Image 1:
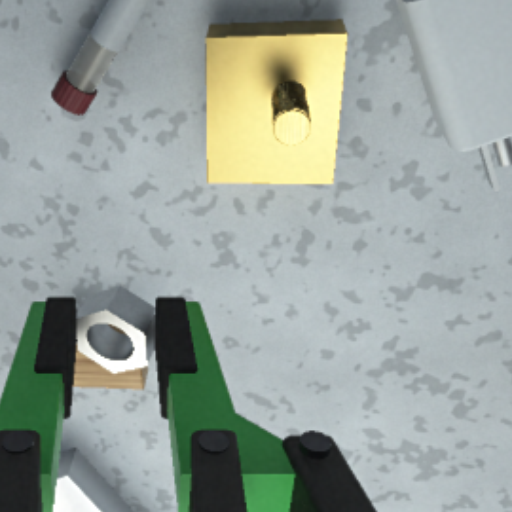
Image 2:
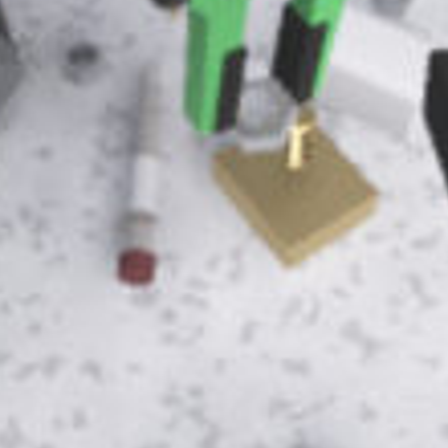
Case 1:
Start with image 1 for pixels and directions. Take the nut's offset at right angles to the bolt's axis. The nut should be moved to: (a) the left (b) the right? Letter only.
b
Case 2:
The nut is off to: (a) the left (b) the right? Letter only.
a
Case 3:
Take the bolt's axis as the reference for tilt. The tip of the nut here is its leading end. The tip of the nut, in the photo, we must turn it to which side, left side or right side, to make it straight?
left
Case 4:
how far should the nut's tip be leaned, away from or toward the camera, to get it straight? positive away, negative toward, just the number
+6.4°
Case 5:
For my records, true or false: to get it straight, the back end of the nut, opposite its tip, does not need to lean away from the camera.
True
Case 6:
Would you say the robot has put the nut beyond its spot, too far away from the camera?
Yes
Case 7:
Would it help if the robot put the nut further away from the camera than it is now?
No
